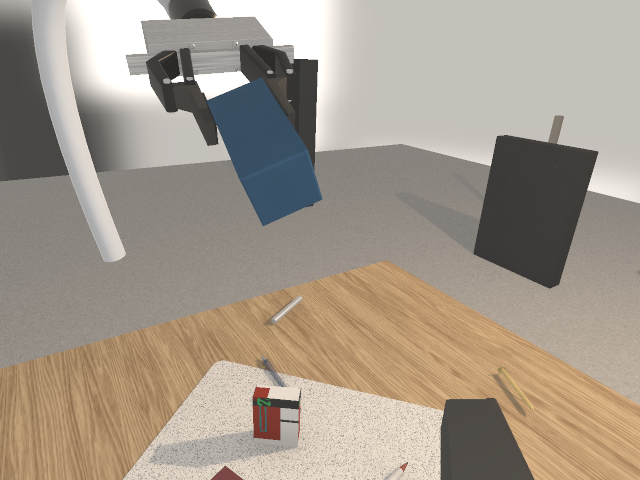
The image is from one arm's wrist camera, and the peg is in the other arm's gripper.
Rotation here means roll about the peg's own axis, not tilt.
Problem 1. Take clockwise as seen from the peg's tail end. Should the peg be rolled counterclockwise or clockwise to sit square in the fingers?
Counterclockwise
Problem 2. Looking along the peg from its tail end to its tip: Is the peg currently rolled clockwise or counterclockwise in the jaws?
Clockwise
